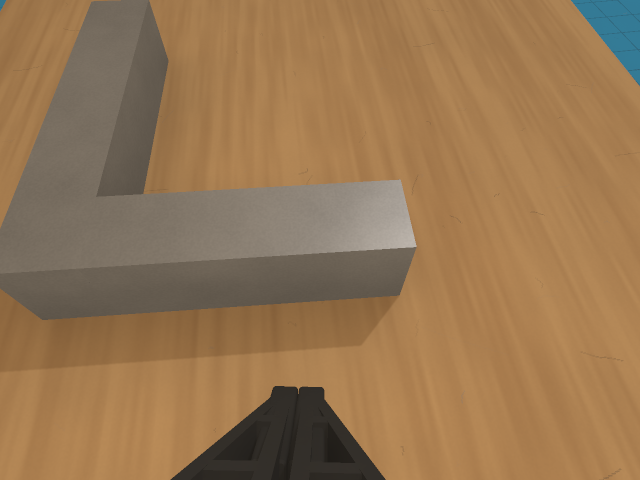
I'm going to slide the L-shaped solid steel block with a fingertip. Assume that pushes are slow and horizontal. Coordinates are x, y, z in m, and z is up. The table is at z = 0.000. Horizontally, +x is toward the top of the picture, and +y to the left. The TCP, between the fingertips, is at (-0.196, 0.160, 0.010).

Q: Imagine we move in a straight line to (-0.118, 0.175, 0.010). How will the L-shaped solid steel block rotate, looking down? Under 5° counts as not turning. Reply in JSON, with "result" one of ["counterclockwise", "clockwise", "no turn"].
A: {"result": "counterclockwise"}

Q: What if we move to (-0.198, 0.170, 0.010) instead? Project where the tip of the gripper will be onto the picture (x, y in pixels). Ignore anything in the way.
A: (260, 410)

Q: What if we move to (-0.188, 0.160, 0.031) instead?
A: (296, 352)

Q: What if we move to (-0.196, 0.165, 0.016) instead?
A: (277, 399)
